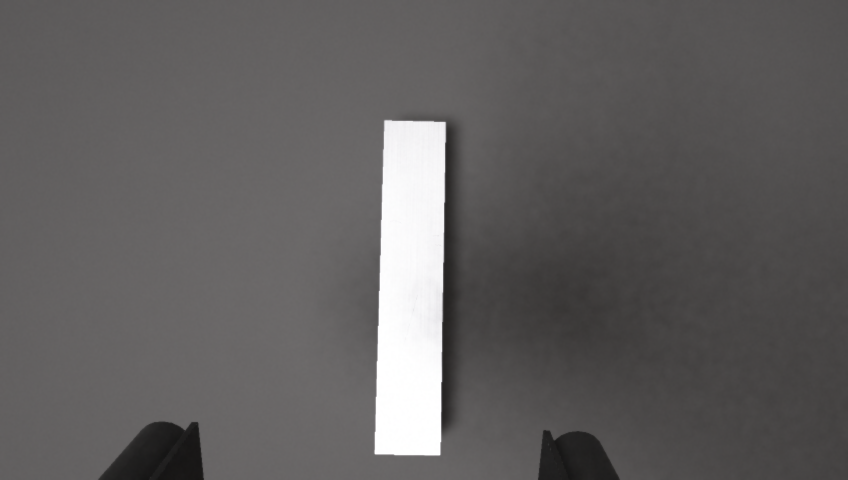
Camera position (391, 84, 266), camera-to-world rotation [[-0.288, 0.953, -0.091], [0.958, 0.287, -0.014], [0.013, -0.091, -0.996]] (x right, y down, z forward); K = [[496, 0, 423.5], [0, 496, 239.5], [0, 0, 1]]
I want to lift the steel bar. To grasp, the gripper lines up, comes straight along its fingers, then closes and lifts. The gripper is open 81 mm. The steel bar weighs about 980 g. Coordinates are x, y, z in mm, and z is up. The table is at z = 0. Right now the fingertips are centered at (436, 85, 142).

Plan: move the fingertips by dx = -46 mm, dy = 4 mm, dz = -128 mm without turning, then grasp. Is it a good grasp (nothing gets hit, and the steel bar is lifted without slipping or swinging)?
Yes
